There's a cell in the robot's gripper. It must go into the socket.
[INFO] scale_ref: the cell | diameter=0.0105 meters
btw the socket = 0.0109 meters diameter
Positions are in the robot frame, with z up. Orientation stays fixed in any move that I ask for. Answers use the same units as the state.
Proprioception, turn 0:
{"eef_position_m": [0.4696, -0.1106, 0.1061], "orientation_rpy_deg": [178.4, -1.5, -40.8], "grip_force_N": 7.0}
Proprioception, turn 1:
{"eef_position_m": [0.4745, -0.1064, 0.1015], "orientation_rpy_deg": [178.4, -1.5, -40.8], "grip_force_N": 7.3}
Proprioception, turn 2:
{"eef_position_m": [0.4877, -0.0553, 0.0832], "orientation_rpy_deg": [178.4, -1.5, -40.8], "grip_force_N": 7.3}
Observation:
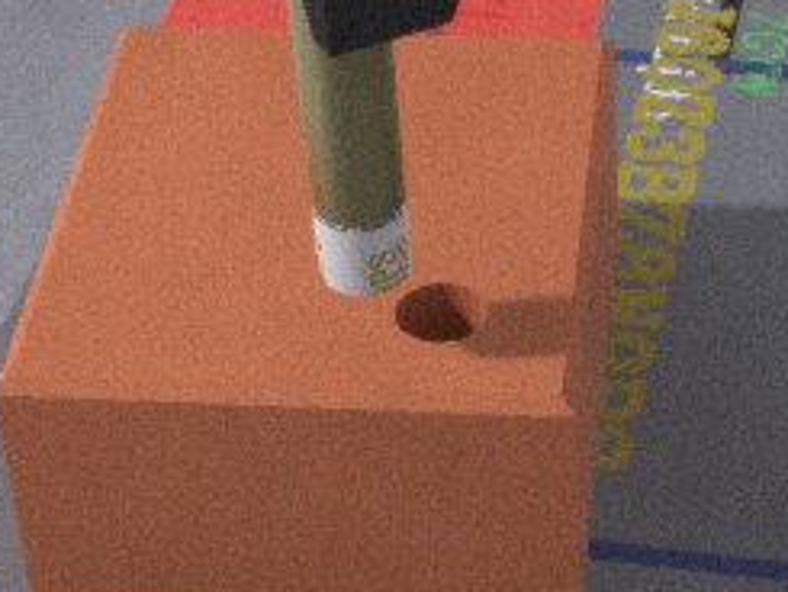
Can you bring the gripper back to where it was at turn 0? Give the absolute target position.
[0.4696, -0.1106, 0.1061]

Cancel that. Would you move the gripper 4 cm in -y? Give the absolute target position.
[0.4877, -0.0953, 0.0832]

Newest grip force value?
7.3 N

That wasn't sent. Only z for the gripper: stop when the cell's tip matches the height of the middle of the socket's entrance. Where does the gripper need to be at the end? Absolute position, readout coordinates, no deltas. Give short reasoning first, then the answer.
Now at [0.4877, -0.0553, 0.0832]
Move by [0.0000, 0.0000, -0.0106]
x: 0.4877 + 0.0000 = 0.4877
y: -0.0553 + 0.0000 = -0.0553
z: 0.0832 - 0.0106 = 0.0726
Answer: [0.4877, -0.0553, 0.0726]
